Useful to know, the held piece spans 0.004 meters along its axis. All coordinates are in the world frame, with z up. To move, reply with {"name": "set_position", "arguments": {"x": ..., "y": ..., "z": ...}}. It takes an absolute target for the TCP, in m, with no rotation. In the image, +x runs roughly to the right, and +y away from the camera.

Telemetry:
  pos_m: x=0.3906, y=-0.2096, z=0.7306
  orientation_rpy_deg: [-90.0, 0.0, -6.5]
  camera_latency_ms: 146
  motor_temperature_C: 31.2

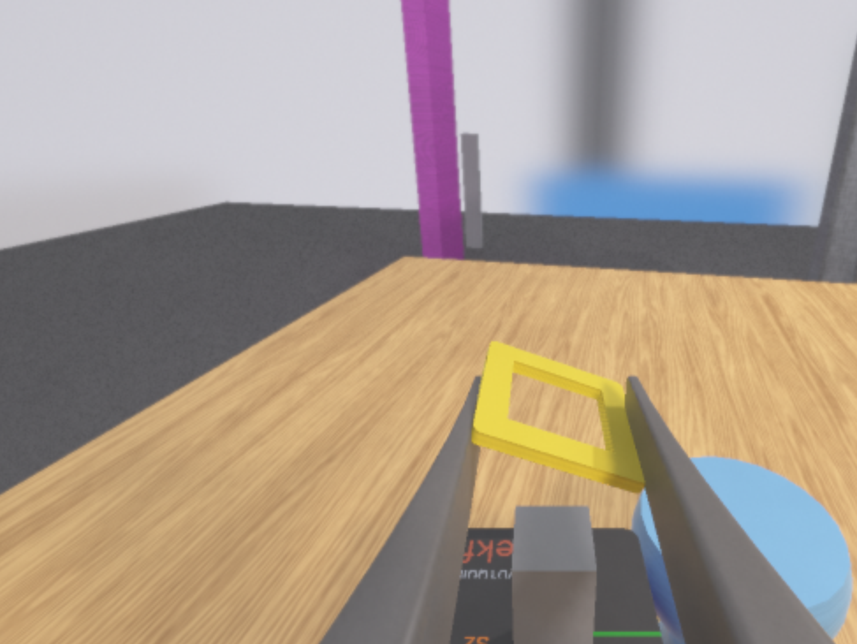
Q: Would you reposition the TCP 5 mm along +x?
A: {"name": "set_position", "arguments": {"x": 0.3956, "y": -0.2096, "z": 0.7306}}
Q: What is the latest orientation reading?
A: [-90.0, 0.0, -6.5]
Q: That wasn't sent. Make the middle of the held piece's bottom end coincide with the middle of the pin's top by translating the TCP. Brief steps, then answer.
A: Now at x=0.3906, y=-0.2096, z=0.7306
Move by x=-0.0010, y=-0.0066, z=-0.0386
x: 0.3906 - 0.0010 = 0.3896
y: -0.2096 - 0.0066 = -0.2162
z: 0.7306 - 0.0386 = 0.6920
=> {"name": "set_position", "arguments": {"x": 0.3896, "y": -0.2162, "z": 0.6920}}
